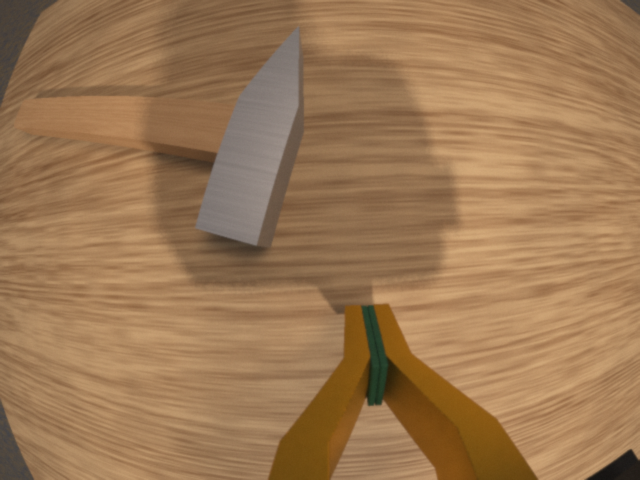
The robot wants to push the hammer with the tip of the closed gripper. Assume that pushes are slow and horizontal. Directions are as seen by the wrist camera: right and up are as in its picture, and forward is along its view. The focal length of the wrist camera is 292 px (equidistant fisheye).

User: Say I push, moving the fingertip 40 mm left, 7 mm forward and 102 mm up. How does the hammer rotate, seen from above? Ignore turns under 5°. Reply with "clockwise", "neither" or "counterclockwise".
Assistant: counterclockwise
